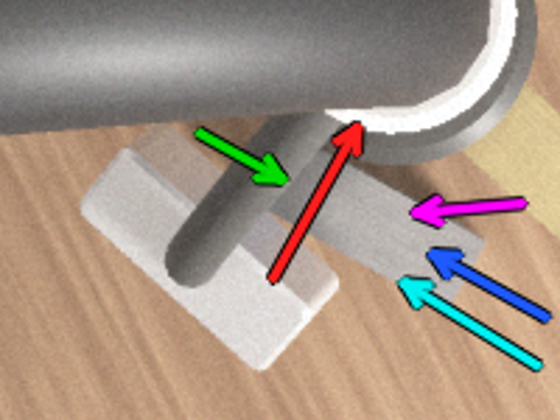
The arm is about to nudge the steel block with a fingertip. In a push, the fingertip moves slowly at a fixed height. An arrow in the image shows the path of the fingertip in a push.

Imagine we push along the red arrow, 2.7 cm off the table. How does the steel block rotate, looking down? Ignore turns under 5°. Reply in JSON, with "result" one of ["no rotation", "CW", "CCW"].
{"result": "CW"}

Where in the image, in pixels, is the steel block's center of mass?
(371, 220)

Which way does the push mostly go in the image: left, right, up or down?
up
